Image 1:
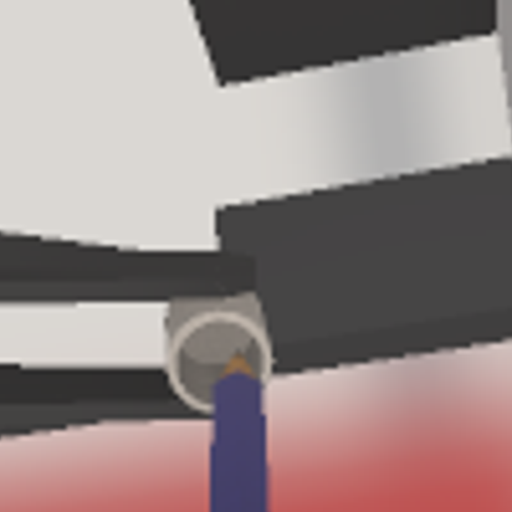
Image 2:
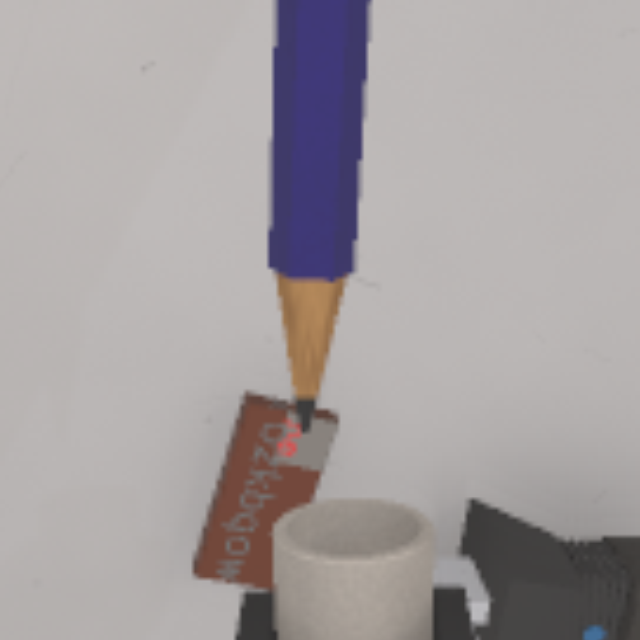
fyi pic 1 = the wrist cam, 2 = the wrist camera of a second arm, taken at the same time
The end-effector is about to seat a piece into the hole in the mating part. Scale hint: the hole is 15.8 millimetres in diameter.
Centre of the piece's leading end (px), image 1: [237, 352]
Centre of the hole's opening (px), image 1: [219, 364]
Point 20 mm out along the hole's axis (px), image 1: [225, 401]
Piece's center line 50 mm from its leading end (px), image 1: [239, 487]
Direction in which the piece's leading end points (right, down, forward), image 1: [0.01, -0.53, 0.85]
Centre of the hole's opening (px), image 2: [353, 527]
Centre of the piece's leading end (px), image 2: [304, 432]
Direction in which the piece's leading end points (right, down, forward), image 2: [-0.06, 0.86, 0.50]
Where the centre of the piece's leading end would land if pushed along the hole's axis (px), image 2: [307, 519]
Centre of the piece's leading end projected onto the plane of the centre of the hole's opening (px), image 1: [234, 334]
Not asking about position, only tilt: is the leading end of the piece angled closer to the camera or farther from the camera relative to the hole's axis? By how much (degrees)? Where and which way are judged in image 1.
Closer, 4°
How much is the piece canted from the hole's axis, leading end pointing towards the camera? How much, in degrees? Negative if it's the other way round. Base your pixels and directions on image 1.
4
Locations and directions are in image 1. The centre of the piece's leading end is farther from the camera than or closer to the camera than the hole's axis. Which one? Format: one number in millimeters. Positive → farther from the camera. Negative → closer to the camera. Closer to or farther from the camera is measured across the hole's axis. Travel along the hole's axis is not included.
-5.0
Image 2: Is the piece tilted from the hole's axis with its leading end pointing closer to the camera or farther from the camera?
Farther
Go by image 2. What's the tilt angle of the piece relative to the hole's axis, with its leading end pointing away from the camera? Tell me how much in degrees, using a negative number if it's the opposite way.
3
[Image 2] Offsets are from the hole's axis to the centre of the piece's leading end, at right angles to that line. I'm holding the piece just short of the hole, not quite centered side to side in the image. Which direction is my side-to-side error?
Leftward.
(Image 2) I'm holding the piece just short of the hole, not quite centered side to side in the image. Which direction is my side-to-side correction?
Rightward.
